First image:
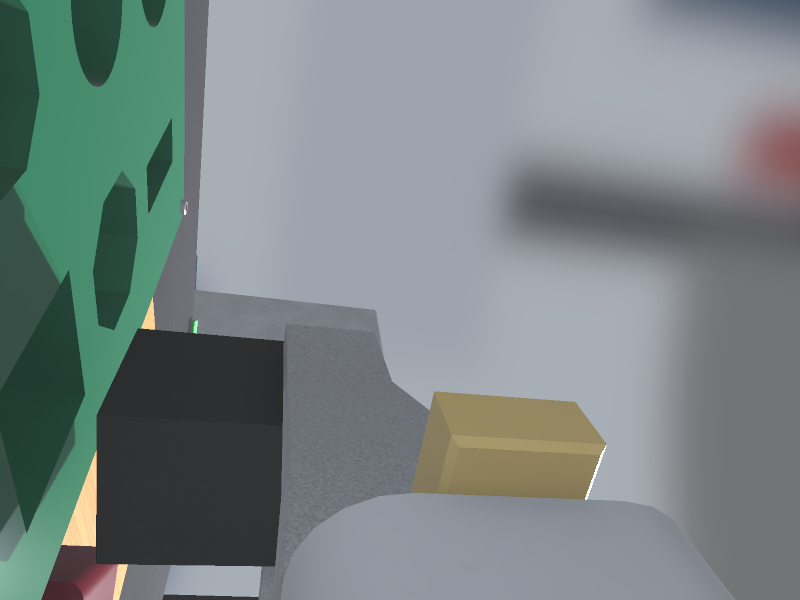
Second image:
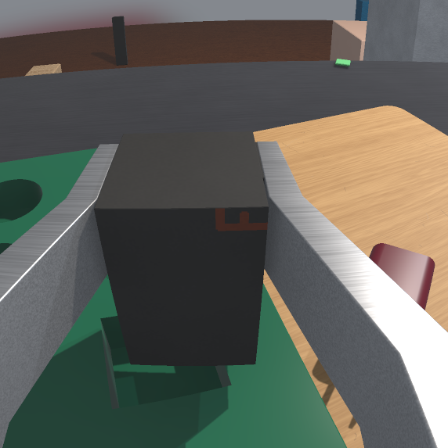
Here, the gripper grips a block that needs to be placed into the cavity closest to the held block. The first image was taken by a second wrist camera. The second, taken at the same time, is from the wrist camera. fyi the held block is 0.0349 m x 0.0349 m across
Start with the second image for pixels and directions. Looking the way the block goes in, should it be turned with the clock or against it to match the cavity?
Against it
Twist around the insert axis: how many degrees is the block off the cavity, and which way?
14.7°, clockwise
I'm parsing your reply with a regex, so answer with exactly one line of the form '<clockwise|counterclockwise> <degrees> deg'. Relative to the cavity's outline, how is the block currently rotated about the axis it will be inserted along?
clockwise 14.7 deg
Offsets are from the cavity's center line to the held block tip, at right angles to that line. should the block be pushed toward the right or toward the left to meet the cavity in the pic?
toward the left
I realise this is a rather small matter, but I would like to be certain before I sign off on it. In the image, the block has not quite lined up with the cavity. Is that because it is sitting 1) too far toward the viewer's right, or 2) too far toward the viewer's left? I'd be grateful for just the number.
1
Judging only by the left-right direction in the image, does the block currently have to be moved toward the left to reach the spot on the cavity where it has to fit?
Yes
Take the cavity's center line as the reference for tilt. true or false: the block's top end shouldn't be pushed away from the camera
true
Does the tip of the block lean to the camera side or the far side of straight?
It leans to the camera side, by 2.0°.
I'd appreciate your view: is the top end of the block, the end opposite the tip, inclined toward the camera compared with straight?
No
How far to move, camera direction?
2 mm toward the camera.
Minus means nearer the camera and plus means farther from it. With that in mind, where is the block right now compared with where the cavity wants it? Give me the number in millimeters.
+2 mm
